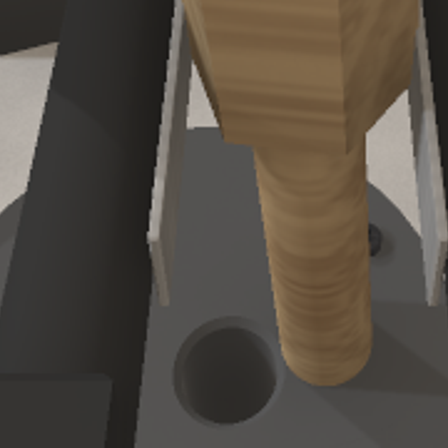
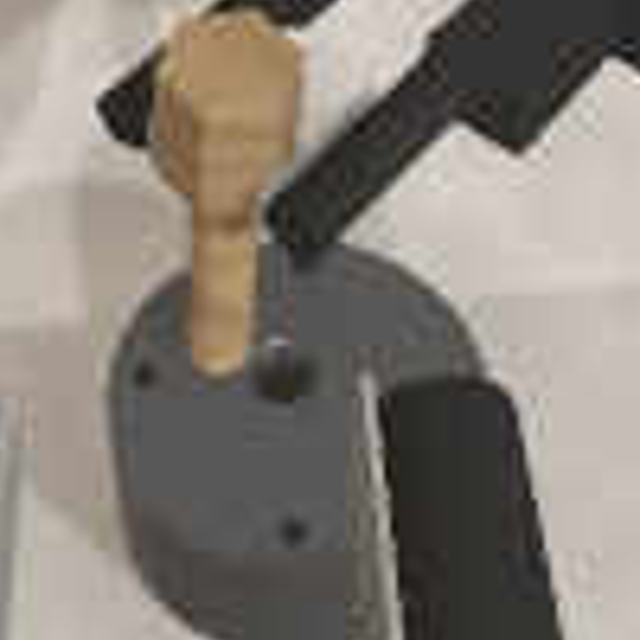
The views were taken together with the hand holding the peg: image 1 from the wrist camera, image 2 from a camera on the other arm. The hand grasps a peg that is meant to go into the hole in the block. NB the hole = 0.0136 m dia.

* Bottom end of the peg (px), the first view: (326, 339)
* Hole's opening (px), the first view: (228, 370)
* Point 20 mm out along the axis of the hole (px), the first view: (218, 298)
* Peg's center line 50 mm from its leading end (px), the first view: (307, 128)
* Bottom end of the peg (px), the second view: (218, 346)
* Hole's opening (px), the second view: (282, 371)
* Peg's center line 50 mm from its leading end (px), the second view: (224, 203)
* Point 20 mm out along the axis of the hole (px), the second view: (285, 318)
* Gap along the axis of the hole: 0.3 mm
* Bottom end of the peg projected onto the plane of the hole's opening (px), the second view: (218, 347)
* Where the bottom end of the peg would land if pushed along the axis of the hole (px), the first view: (326, 340)

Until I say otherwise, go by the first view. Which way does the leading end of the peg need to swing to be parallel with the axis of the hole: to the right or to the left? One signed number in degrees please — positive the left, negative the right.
2

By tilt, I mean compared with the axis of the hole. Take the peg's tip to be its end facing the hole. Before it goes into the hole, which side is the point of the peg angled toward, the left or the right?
It's angled toward the right.

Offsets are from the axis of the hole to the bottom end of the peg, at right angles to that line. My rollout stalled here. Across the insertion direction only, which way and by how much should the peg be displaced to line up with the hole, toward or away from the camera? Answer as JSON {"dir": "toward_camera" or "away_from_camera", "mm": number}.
{"dir": "toward_camera", "mm": 2.7}

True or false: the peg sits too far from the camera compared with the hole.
True
